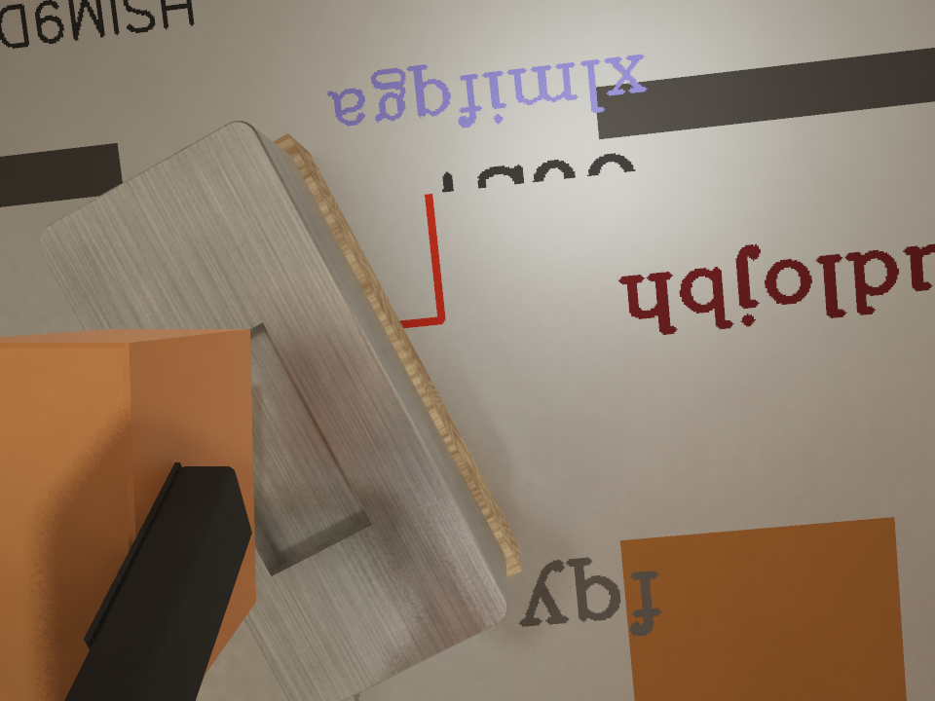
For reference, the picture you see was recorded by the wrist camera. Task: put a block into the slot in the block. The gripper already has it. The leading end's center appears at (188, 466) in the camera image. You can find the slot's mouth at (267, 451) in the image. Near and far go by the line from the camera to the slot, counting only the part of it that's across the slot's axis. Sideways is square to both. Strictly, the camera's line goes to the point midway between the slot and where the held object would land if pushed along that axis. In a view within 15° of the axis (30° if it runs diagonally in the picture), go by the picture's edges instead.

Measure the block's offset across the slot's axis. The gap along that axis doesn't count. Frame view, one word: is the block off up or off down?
up
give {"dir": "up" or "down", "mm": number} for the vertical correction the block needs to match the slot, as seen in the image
{"dir": "down", "mm": 5.2}
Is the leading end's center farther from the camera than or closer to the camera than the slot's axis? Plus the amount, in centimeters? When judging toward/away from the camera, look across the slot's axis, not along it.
farther, 0.03 cm
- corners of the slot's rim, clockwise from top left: (161, 377), (262, 322), (372, 524), (271, 576)
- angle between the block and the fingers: 30.5°
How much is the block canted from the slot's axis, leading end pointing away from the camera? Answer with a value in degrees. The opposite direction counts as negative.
1.7
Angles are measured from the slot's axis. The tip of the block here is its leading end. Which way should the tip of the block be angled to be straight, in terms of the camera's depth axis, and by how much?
Toward the camera, 1.7°
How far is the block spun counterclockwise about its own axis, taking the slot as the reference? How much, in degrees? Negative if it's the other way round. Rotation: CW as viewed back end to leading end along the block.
-27.9
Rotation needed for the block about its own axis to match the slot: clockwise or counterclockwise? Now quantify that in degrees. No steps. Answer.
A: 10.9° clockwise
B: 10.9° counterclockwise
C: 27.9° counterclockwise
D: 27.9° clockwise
C
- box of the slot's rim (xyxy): [161, 322, 372, 576]
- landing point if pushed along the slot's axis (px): (254, 431)
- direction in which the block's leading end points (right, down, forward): [0.00, -0.07, 1.00]
